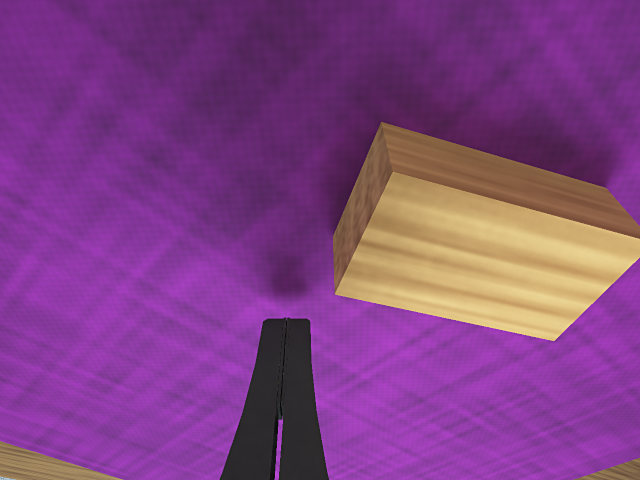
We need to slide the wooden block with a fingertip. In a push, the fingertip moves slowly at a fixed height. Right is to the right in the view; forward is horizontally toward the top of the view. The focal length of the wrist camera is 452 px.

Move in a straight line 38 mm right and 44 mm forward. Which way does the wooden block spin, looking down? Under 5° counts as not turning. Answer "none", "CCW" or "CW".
CW

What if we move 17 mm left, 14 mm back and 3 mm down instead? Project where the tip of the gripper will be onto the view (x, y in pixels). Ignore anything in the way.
[233, 345]
